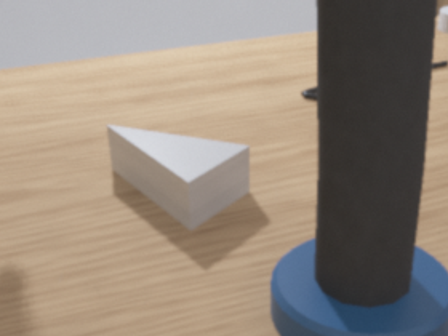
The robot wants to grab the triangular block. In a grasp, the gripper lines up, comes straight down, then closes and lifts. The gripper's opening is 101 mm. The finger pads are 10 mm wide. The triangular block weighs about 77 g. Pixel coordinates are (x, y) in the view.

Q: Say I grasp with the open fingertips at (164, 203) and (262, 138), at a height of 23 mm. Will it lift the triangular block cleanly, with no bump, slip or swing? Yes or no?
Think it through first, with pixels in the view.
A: Way in: clear.
The fingers overlap it by 9 mm from their tips.
Width at the pads: 55 mm
Once gripped, the pads press on it about 15° from head-on.
Weight: about 77 g
Center of mass: (181, 173), 23 mm horizontally from the middle of where it's gripped
The pads can hold that.
Answer: Yes
